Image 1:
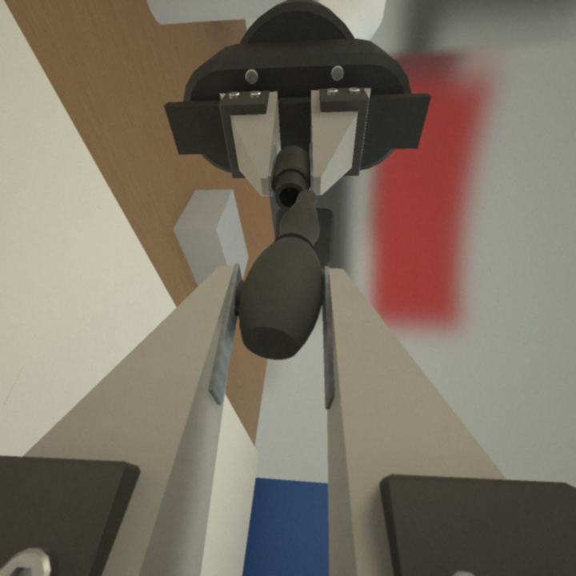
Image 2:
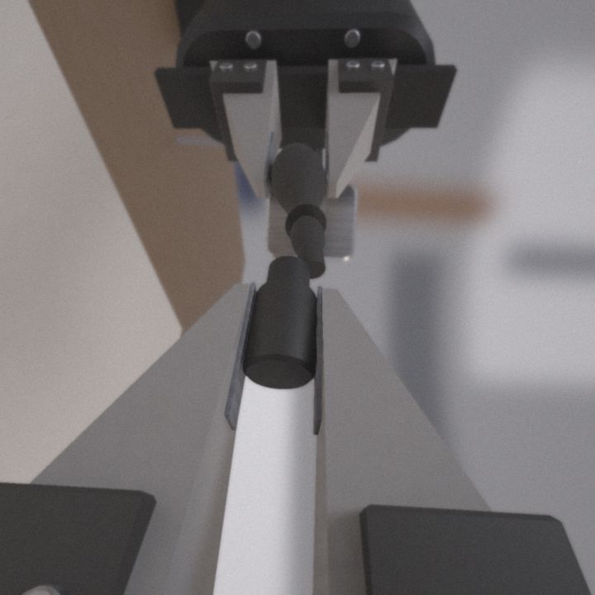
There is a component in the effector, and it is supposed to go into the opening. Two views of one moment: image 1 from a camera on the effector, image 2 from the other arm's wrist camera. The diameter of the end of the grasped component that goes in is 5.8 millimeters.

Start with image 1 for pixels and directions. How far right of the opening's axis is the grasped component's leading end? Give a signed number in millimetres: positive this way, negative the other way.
5.0
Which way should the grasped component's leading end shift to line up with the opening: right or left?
Left
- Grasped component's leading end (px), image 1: (307, 198)
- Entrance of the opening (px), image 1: (290, 197)
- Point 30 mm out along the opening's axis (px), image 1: (285, 265)
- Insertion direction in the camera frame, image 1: [0.03, -0.72, 0.69]
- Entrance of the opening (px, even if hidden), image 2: (289, 271)
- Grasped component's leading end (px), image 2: (312, 270)
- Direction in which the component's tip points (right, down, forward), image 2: [0.08, 0.76, -0.64]
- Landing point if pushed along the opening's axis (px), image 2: (312, 272)
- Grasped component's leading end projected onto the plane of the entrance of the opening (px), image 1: (307, 197)
